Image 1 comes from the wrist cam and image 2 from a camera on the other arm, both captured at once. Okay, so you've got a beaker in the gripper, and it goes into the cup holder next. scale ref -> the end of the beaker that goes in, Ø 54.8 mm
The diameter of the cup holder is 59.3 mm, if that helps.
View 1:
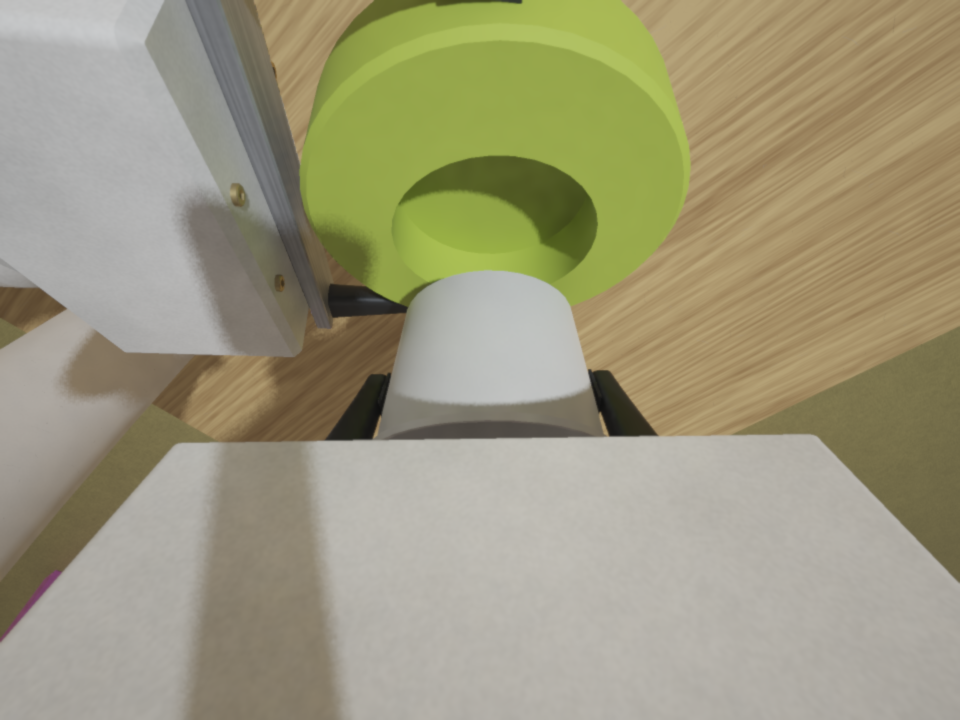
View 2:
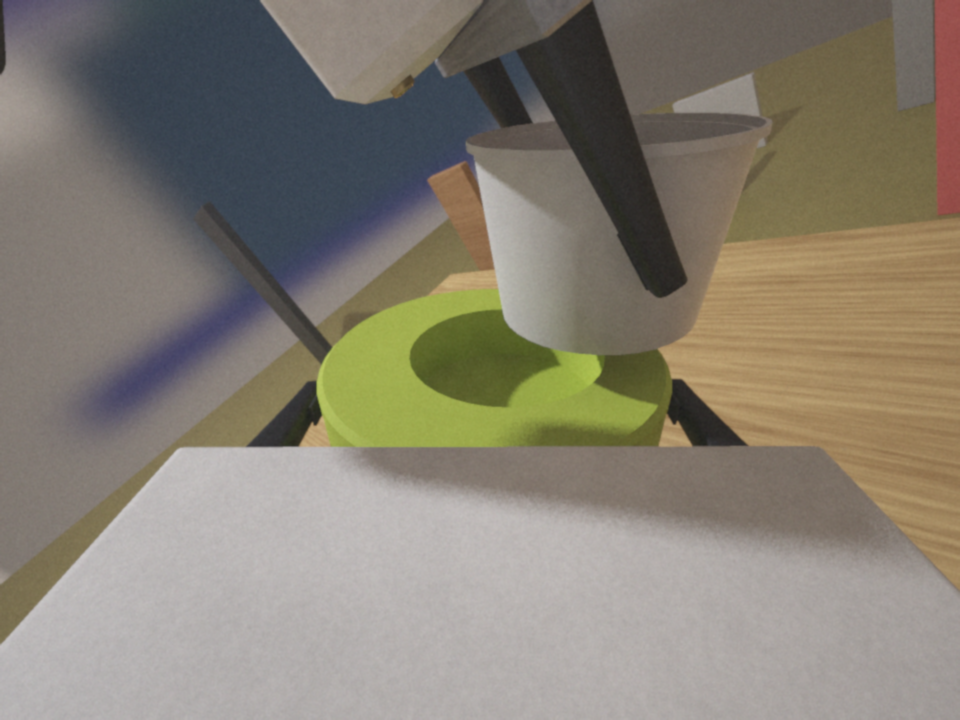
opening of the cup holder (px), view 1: x=494, y=240
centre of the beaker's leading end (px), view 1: x=488, y=324
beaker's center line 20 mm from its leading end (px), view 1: x=489, y=377
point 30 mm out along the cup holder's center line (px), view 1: x=496, y=329
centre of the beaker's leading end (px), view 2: x=595, y=306
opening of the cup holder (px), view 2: x=505, y=349
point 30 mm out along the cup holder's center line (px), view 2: x=506, y=254
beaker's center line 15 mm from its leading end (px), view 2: x=598, y=257
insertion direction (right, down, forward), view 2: [0.02, 0.86, 0.52]
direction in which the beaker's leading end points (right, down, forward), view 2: [0.08, 0.84, 0.53]
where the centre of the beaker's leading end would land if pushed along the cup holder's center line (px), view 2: x=590, y=345
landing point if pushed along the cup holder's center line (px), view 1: x=488, y=291
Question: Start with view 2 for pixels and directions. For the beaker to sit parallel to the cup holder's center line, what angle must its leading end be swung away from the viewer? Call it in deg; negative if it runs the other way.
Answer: -1
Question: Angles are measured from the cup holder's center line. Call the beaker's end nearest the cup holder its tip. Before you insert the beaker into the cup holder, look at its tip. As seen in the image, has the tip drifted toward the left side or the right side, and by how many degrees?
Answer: The right side, 3 degrees
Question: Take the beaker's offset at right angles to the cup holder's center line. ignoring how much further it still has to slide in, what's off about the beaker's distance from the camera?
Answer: it's too far
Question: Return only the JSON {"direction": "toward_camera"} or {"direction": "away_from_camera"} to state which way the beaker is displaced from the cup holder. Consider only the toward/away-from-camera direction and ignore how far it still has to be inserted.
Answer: {"direction": "away_from_camera"}
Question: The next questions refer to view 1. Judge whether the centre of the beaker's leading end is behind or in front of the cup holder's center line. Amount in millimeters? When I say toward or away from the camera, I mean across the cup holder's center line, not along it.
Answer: behind, 27 mm
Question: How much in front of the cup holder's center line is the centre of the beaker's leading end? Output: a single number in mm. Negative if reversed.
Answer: -27
